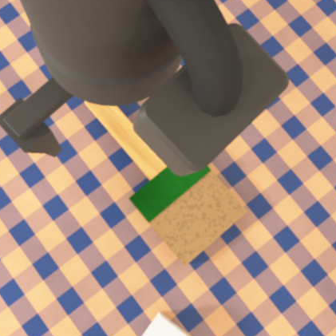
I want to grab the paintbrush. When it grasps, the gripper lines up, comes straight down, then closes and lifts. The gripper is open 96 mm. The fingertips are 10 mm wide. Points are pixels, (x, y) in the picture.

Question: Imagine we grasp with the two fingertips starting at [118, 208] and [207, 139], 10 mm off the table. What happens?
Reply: It's held firmly, and lifts cleanly.
